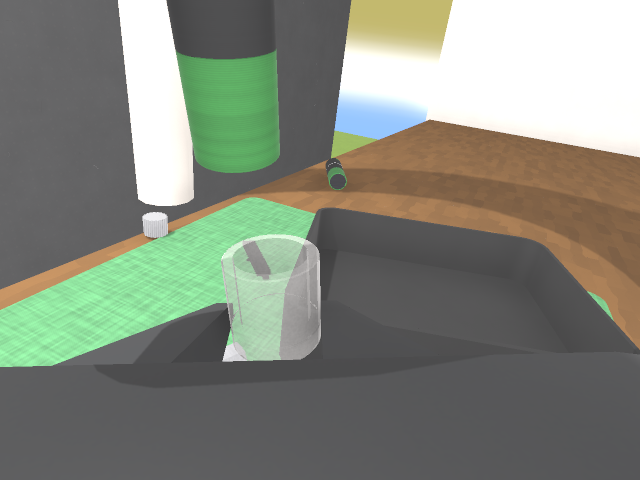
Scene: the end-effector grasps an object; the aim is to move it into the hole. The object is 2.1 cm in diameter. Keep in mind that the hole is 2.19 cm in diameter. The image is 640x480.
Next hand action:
Tilt the object's tail end 12° away from the viewer, pivoting on its tip. Move the object 6.0 mm to the right. Then slide it straight in.
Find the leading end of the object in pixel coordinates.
[238, 154]
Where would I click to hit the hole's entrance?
[270, 254]
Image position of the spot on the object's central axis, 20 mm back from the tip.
[229, 70]
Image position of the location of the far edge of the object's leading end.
[237, 137]
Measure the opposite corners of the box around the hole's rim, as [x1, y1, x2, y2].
[232, 238, 308, 274]
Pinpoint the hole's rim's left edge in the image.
[232, 258]
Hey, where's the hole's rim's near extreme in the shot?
[273, 274]
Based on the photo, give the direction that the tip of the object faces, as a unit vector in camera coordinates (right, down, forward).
[-0.03, 0.79, 0.61]
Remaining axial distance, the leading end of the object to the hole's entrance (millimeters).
29.7 mm
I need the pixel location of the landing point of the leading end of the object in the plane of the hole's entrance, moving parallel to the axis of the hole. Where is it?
[249, 257]
